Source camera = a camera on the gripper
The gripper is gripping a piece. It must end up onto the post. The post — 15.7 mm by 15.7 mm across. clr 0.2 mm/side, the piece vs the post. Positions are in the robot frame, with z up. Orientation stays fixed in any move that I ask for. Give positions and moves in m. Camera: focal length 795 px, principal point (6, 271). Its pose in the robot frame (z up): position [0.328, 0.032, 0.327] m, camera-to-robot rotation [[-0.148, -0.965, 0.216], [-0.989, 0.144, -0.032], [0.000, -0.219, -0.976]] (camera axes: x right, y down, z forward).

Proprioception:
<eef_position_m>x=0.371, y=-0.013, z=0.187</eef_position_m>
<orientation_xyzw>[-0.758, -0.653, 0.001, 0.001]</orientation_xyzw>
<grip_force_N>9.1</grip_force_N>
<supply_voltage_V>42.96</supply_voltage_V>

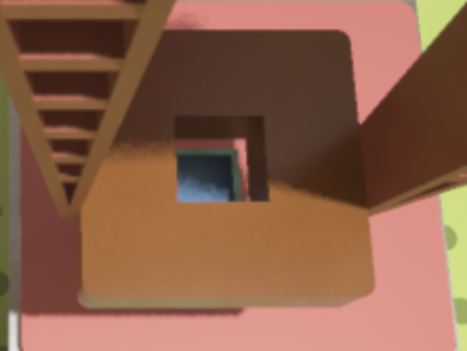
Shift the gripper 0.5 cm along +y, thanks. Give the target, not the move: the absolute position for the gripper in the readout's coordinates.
x=0.371, y=-0.008, z=0.187
